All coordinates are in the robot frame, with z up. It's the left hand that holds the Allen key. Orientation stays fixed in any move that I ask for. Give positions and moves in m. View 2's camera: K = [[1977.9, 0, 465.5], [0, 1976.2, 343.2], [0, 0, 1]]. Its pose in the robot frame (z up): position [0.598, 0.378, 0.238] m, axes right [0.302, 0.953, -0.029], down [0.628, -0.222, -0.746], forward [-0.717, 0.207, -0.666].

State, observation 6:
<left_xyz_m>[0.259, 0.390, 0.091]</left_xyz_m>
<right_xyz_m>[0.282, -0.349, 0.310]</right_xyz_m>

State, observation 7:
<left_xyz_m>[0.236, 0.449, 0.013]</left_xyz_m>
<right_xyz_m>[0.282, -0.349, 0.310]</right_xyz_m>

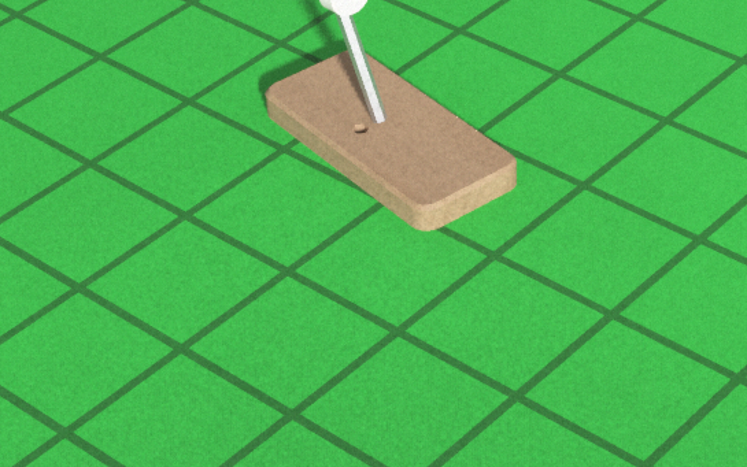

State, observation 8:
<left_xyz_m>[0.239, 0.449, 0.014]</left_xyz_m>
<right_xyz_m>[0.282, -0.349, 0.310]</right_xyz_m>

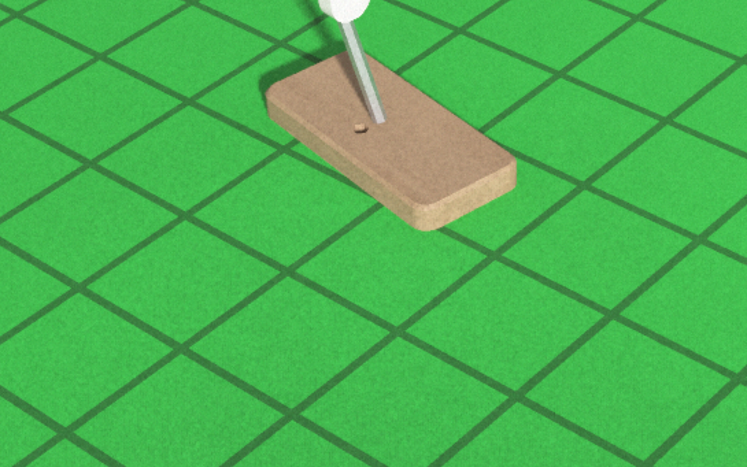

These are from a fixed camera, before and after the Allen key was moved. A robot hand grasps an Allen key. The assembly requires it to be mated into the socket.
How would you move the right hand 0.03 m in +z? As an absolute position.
[0.282, -0.349, 0.340]

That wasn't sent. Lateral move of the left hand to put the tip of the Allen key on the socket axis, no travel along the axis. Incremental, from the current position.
[0.001, -0.005, 0.000]

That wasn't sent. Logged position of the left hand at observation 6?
[0.259, 0.390, 0.091]
